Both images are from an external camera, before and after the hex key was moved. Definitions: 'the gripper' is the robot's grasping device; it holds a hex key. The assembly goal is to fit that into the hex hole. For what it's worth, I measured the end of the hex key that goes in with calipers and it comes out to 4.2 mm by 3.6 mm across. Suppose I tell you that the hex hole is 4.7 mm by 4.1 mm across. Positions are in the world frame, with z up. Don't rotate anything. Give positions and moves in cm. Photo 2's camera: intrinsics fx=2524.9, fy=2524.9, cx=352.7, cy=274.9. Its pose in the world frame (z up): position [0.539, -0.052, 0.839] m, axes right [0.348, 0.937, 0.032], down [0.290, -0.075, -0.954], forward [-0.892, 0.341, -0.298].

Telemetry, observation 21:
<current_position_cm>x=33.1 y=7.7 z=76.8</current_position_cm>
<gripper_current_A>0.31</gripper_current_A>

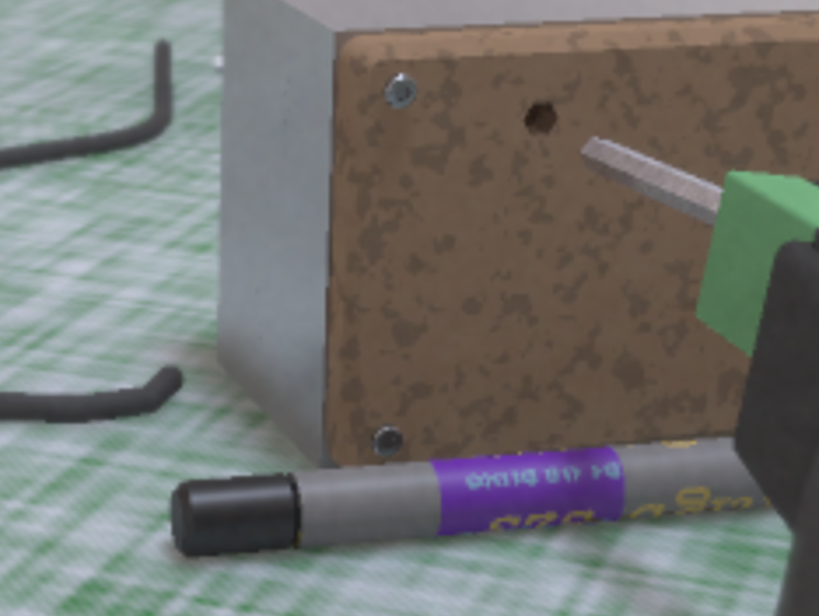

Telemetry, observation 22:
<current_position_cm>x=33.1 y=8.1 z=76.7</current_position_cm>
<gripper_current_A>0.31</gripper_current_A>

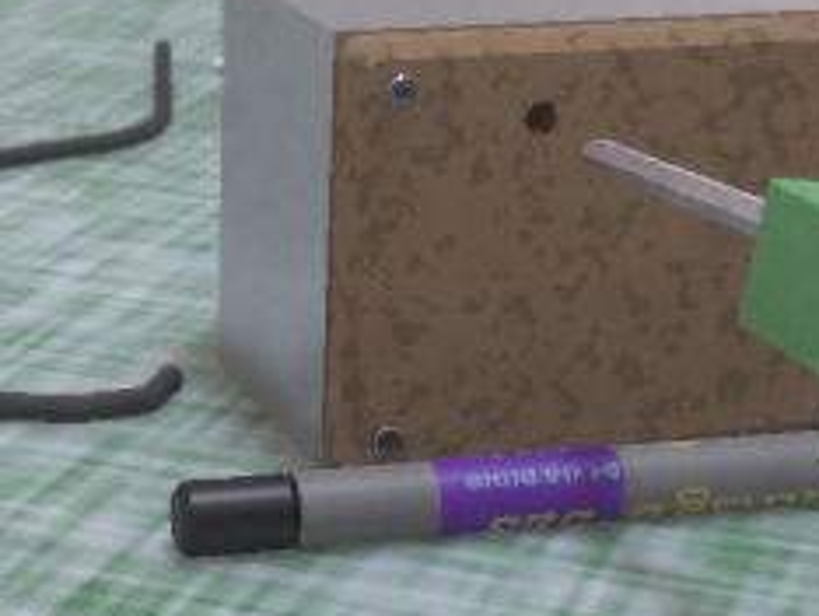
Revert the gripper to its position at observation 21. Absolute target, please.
x=33.1 y=7.7 z=76.8
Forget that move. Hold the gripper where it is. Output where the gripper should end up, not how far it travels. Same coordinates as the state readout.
x=33.1 y=8.1 z=76.7
